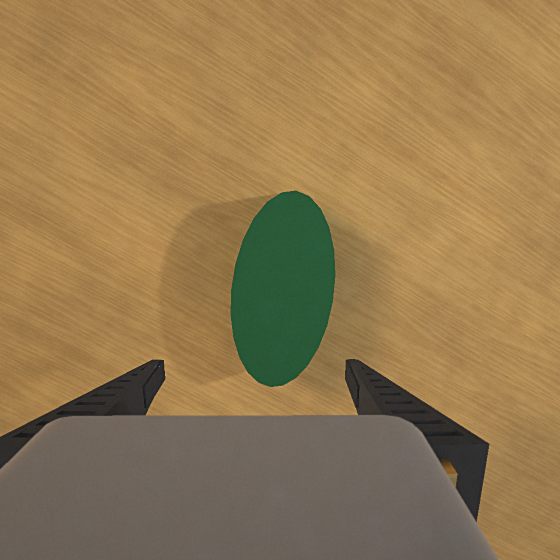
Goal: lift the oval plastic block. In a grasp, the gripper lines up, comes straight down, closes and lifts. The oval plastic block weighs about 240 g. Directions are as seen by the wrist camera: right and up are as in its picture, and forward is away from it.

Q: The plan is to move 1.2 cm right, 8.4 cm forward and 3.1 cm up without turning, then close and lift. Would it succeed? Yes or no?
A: Yes
